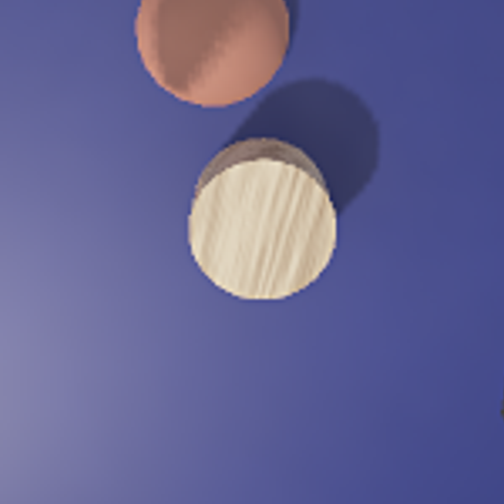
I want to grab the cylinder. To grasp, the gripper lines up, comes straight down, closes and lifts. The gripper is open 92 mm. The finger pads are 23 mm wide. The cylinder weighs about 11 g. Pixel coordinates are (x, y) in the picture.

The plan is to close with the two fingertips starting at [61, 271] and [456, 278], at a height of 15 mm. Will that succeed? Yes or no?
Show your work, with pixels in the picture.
Way in: clear.
The fingers overlap it by 7 mm from their tips.
Width at the pads: 31 mm
Once gripped, the pads press on it about 5° from head-on.
Weight: about 11 g
Center of mass: [261, 216], 9 mm horizontally from the middle of where it's gripped
The pads can hold that.
Answer: Yes
